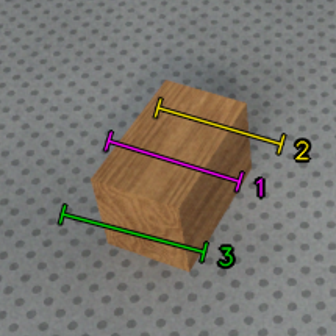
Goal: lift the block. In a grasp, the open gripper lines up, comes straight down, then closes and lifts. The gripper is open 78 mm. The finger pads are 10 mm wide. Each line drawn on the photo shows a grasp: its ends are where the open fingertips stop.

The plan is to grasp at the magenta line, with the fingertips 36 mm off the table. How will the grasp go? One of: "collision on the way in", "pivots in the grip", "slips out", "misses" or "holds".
holds
